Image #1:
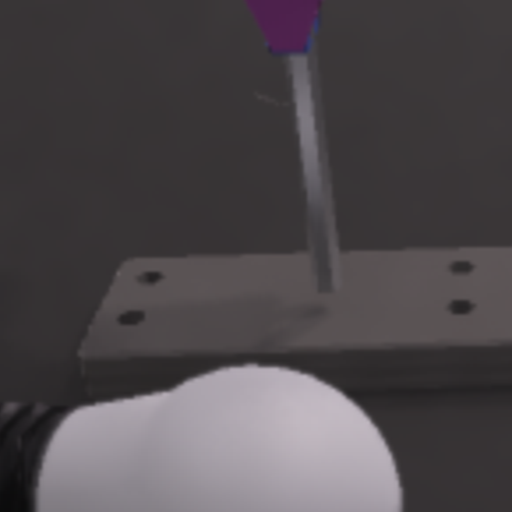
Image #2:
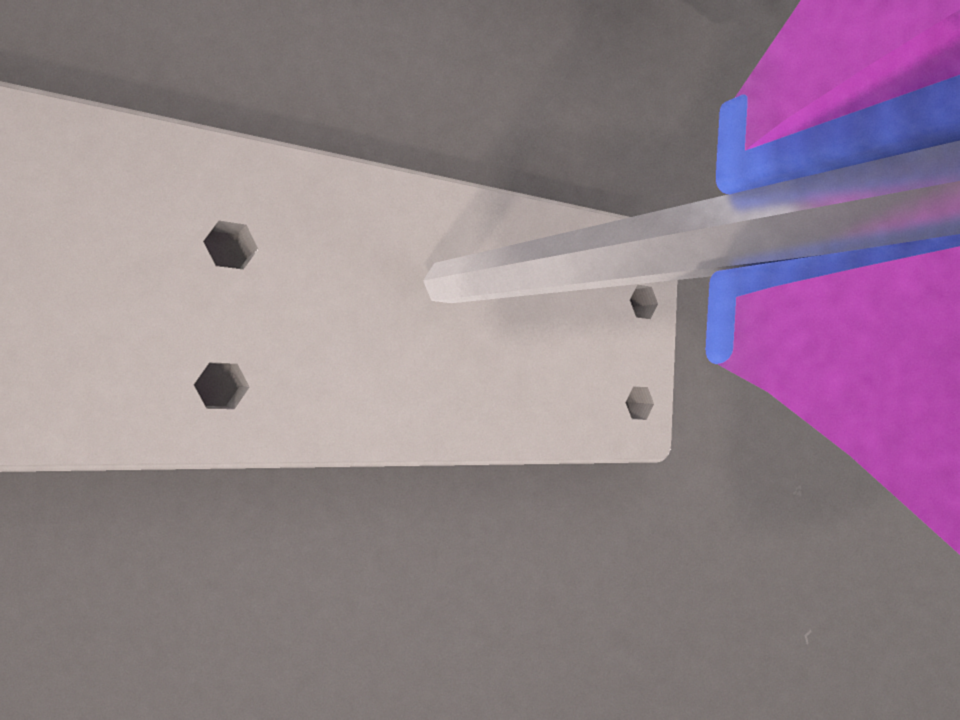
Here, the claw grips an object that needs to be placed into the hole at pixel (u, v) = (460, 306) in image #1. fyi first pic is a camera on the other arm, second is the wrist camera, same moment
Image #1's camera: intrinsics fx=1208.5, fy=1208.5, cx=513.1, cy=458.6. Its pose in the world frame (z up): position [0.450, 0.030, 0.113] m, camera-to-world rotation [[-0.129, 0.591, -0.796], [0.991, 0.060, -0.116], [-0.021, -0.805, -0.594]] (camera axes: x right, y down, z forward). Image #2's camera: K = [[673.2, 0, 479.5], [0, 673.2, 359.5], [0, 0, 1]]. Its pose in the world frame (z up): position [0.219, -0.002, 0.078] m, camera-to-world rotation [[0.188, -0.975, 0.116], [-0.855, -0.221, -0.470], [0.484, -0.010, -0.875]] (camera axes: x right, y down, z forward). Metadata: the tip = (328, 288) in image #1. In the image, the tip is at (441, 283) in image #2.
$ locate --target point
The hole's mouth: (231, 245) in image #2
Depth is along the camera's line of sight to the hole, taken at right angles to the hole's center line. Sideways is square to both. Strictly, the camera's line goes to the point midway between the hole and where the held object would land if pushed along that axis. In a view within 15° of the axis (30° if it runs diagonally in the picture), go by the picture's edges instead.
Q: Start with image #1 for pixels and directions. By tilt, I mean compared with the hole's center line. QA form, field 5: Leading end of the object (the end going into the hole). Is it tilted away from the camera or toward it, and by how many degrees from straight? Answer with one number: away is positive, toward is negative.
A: -2.2°

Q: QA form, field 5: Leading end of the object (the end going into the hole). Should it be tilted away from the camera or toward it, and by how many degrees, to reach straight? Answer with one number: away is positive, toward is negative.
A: 2.2°

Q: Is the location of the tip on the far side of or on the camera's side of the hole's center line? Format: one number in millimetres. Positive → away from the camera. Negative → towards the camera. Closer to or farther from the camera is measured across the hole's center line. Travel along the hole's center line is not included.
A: +4

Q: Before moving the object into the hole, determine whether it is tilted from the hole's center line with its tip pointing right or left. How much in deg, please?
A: 0.2 degrees left

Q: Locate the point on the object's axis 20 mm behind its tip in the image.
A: (316, 195)

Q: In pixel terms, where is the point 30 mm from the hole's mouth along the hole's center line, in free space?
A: (453, 168)

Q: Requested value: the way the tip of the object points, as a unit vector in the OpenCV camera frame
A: [0.02, 0.83, 0.56]

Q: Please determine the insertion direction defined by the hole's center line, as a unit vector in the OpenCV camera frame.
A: [0.02, 0.80, 0.59]

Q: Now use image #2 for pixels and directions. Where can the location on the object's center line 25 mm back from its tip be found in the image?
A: (545, 266)

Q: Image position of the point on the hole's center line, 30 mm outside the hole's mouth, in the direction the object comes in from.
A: (288, 188)

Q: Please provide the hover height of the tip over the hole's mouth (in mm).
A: 4

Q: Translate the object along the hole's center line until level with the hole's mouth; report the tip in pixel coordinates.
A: (429, 286)

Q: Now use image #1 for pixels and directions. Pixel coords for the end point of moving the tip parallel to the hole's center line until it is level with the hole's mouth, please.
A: (330, 306)
